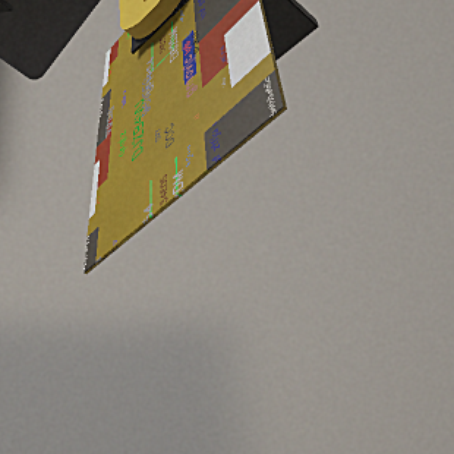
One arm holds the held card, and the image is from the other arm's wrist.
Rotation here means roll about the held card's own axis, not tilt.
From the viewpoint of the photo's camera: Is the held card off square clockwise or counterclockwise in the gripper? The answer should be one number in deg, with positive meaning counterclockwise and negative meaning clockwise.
4
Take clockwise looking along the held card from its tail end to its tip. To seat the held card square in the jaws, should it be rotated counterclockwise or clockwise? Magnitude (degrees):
4 deg counterclockwise
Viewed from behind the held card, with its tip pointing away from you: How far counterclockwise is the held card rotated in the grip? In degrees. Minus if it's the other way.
-4
